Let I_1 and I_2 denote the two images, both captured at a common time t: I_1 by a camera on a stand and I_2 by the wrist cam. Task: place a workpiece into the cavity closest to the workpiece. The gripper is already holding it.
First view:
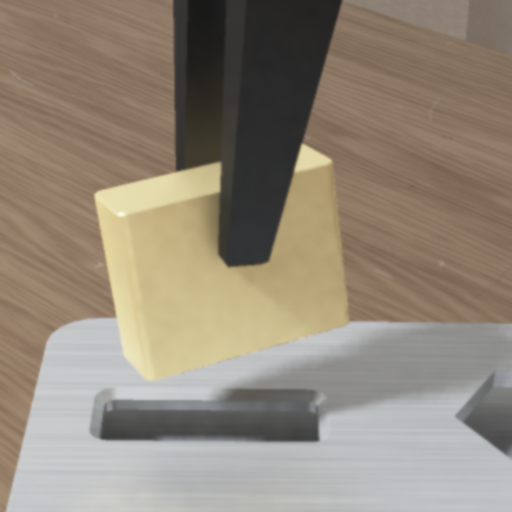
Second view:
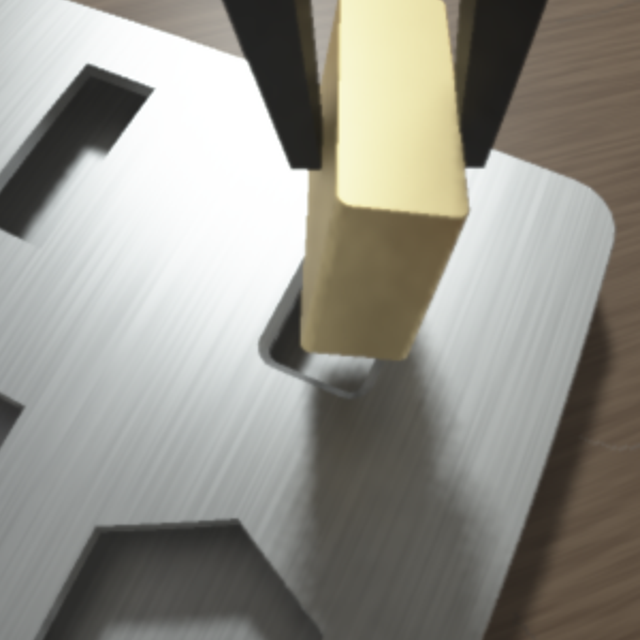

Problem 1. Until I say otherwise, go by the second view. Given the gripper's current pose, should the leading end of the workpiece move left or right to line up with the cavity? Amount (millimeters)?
2 mm right
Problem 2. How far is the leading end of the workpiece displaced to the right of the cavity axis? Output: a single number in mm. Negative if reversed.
-2
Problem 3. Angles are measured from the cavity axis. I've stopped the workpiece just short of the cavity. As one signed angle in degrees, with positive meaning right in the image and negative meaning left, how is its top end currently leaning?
6°
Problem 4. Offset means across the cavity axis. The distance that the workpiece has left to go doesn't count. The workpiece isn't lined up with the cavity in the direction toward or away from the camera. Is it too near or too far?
Too near
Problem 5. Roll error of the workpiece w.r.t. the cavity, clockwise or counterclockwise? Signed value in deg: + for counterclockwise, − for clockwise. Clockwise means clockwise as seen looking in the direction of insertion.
+22
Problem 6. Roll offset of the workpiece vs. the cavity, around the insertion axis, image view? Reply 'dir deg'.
ccw 22
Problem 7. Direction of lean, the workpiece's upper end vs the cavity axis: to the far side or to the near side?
Far side
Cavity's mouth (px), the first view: (210, 414)
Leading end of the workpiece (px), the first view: (237, 339)
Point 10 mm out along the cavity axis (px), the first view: (210, 374)
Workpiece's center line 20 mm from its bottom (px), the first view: (224, 250)
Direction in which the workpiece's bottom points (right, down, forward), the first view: [0.11, 0.88, 0.47]
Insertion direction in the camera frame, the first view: [-0.04, 0.85, 0.52]
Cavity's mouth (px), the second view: (361, 268)
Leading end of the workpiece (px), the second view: (354, 240)
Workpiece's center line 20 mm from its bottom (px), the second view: (376, 161)
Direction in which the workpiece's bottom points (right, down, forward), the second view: [-0.18, 0.65, 0.74]
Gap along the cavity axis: 19 mm
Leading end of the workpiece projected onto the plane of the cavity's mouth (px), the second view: (349, 292)
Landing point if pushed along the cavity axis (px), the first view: (236, 414)
